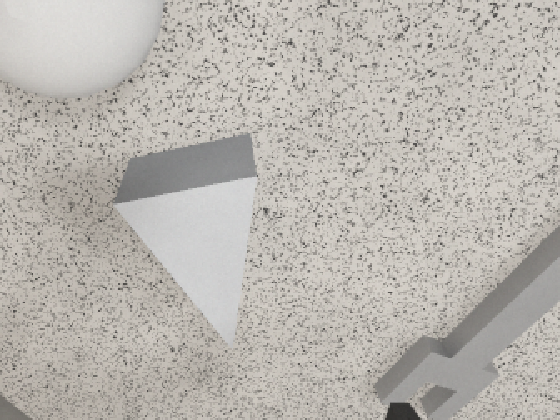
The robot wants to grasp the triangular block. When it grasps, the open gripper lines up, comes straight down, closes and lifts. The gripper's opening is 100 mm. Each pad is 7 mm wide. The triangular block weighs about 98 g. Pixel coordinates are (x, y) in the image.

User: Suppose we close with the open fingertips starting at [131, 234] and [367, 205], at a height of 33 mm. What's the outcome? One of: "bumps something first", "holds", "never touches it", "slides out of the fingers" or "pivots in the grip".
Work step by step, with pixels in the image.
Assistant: Way in: clear.
The fingers overlap it by 8 mm from their tips.
Width at the pads: 45 mm
Once gripped, the pads press on it about 15° from head-on.
Weight: about 98 g
Center of mass: [203, 224], 8 mm horizontally from the middle of where it's gripped
The pads can hold that.
Answer: holds
